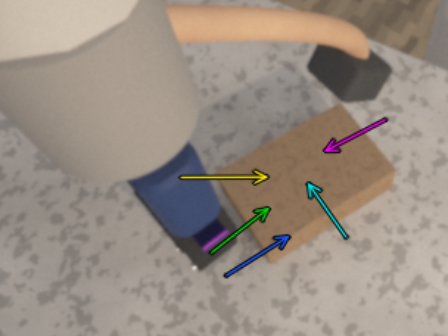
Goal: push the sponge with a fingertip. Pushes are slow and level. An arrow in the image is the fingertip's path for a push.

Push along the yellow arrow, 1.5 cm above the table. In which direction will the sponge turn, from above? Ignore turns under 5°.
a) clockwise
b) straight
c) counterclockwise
c
